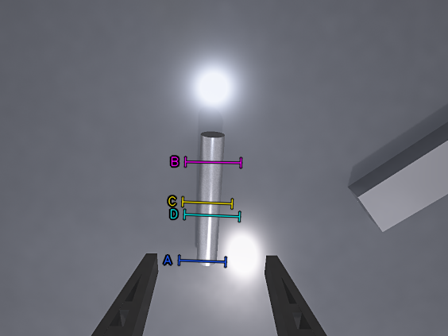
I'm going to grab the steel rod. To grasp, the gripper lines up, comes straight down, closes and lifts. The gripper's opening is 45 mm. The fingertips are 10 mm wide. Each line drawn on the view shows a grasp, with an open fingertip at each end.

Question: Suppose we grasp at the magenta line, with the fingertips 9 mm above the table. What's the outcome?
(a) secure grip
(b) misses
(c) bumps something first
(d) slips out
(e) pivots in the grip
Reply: a
